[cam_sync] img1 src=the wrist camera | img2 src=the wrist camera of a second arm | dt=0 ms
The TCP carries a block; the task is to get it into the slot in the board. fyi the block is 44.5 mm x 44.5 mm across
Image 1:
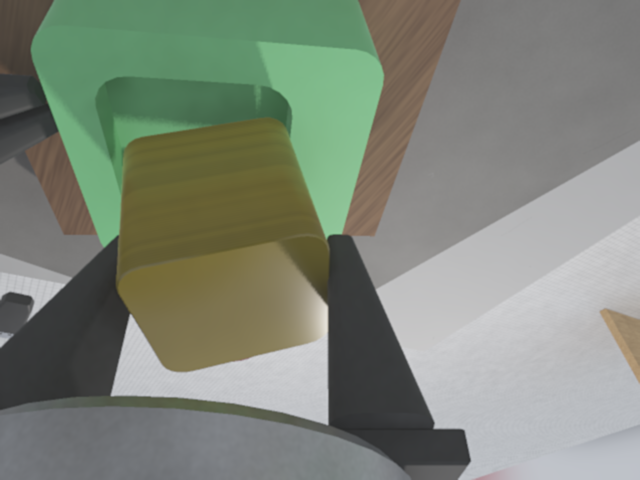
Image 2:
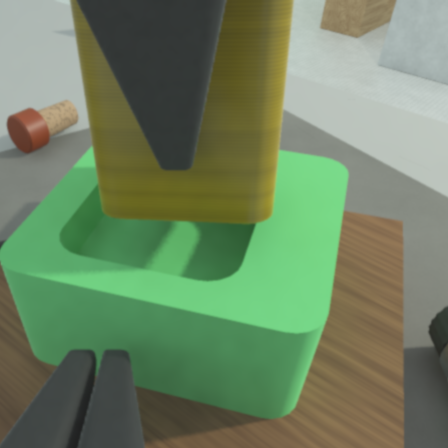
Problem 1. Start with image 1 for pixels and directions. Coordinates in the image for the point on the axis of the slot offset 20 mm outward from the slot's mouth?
(197, 207)
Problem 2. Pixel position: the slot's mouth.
(201, 158)
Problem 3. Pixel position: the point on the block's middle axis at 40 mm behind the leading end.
(236, 294)
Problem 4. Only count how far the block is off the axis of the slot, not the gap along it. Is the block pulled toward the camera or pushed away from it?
pushed
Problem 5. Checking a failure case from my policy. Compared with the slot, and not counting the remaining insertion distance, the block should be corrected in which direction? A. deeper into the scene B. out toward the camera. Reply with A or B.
B
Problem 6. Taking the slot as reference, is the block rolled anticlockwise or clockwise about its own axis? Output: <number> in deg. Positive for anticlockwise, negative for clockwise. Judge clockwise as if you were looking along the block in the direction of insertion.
9
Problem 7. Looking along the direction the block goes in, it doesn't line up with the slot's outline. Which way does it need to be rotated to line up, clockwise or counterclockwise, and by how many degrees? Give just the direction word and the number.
clockwise 9
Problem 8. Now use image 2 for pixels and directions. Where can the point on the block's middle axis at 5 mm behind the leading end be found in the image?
(193, 169)
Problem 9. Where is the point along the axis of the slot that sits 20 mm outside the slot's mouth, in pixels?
(166, 145)
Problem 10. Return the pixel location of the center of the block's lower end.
(193, 187)
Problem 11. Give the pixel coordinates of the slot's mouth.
(167, 213)
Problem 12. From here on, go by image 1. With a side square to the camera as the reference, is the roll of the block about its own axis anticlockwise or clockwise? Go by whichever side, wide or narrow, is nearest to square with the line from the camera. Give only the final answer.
anticlockwise
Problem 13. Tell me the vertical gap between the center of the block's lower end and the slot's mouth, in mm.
6.7 mm
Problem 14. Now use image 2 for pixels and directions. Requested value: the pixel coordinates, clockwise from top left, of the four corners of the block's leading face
(134, 158), (273, 161), (272, 225), (96, 218)
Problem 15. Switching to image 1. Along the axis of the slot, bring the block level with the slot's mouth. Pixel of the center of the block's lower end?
(219, 174)
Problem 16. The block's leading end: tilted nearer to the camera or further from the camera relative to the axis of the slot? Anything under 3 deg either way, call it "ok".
further
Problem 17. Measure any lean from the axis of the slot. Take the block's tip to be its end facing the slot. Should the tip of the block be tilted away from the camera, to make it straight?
No
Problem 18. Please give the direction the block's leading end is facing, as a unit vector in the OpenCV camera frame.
[-0.25, -0.72, 0.65]
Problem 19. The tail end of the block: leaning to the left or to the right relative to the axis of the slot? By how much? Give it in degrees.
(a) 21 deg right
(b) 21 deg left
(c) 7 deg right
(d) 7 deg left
c
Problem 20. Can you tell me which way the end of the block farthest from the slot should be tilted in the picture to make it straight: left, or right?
Left
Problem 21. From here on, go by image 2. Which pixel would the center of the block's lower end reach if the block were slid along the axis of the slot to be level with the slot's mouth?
(193, 208)
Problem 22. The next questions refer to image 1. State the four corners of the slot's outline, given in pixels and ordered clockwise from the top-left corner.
(86, 73), (295, 87), (281, 217), (126, 215)
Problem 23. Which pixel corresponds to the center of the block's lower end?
(219, 189)
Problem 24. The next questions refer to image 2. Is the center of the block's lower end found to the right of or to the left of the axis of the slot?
right
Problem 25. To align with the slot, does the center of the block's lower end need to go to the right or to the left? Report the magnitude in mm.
left, 7.5 mm
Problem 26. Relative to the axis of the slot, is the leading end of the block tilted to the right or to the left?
right
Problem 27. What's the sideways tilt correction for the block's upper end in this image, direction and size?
Right, 3°
